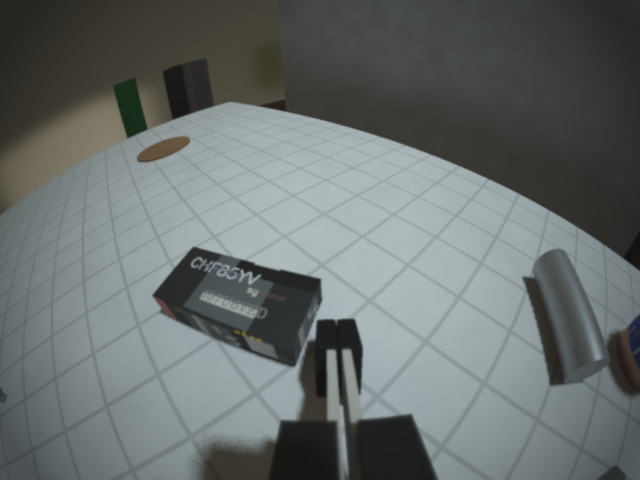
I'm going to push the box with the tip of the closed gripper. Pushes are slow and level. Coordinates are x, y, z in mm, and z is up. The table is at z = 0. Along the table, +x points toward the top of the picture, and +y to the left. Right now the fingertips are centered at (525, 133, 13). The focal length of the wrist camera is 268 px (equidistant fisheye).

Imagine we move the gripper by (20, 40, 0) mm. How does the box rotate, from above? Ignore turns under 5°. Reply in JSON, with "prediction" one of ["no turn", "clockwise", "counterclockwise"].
{"prediction": "no turn"}

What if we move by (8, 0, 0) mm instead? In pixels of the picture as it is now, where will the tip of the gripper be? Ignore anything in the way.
(335, 328)

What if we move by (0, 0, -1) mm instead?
(336, 342)

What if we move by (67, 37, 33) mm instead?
(268, 211)

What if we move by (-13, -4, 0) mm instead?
(345, 364)

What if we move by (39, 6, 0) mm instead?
(323, 282)

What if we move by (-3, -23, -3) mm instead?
(382, 347)
